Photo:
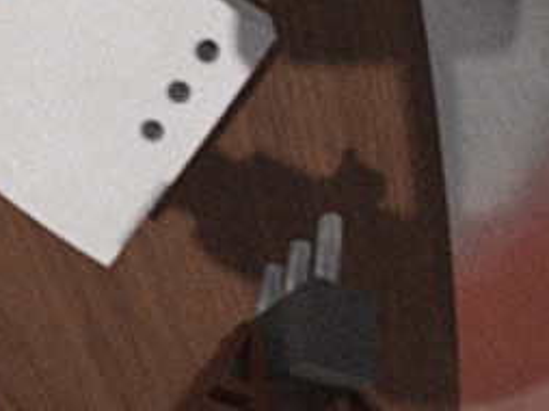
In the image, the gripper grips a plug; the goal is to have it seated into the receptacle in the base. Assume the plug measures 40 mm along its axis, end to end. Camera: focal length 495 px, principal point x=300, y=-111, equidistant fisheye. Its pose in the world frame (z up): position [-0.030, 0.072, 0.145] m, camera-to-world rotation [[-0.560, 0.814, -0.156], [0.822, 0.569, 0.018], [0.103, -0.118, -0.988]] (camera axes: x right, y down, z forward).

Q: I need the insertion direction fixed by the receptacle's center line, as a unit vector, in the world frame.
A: [0.00, 0.00, -1.00]
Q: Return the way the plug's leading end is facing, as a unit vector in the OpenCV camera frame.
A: [0.10, -0.17, 0.98]
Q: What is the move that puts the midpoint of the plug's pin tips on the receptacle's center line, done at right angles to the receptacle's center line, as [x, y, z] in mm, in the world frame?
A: [-14.0, -41.5, 0.0]
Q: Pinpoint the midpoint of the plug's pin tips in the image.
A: x=300, y=246
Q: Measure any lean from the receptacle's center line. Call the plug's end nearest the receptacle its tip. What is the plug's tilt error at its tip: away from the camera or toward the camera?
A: The tip is off by 18° toward the camera.
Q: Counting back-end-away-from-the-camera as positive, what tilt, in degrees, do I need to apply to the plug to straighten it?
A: -18 degrees
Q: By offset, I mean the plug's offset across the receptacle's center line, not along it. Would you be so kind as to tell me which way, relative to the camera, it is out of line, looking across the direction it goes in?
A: Away from the camera
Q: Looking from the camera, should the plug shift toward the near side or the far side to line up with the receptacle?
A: Near side
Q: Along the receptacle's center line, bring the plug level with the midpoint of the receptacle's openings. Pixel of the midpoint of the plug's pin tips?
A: x=296, y=222
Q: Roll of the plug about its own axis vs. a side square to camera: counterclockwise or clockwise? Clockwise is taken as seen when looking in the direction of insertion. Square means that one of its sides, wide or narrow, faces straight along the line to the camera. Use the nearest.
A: Clockwise
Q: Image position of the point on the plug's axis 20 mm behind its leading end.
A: x=290, y=317
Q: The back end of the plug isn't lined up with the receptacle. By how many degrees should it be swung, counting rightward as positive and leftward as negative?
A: +10°
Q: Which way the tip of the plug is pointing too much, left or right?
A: It points too much to the right.
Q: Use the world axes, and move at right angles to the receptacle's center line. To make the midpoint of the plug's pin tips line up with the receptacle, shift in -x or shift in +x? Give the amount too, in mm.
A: 14.0 mm -x
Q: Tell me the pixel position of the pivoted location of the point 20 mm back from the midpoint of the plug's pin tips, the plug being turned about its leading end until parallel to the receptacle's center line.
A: x=311, y=300
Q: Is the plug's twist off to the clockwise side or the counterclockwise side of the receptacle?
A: counterclockwise
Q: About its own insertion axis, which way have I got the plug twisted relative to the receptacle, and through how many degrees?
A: Counterclockwise, through 3 degrees.
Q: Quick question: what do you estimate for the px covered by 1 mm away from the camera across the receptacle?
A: 4.1
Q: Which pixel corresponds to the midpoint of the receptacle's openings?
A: x=179, y=93
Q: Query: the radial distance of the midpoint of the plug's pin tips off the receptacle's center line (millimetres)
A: 43.8
